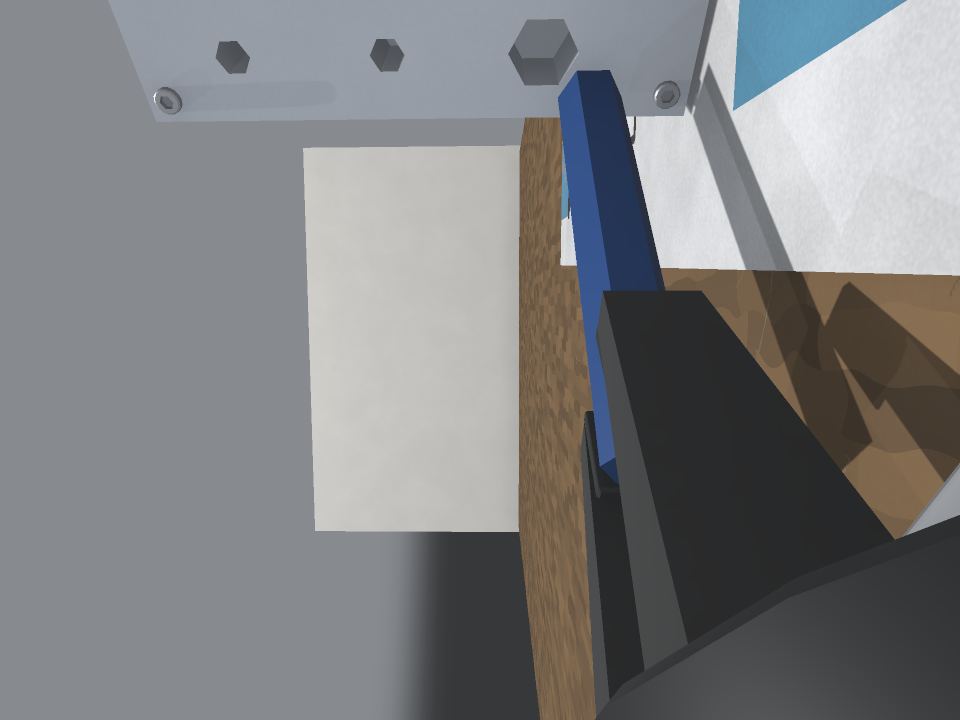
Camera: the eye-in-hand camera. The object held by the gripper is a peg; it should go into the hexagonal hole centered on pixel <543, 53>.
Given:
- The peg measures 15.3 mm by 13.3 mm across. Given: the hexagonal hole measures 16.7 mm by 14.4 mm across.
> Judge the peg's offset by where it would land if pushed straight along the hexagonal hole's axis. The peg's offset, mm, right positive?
7.9 mm
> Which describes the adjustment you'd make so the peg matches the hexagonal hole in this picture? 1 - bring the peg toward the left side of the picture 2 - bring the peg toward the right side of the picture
1
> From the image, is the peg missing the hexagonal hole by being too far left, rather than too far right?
No
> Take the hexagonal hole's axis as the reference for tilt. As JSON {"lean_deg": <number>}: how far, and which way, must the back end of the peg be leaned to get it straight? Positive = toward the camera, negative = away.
{"lean_deg": 9}
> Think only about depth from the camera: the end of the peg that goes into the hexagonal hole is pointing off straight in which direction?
Toward the camera
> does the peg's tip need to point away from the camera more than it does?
yes
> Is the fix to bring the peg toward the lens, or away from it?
Toward the lens, 12.0 mm.
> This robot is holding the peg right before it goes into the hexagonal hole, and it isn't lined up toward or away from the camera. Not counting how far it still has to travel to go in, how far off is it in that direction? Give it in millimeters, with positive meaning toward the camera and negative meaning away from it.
-12.0 mm
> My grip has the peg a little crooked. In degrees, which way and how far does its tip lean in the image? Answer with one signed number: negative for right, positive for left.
-3°
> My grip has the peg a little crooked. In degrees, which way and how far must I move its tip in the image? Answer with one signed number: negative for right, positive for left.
3°
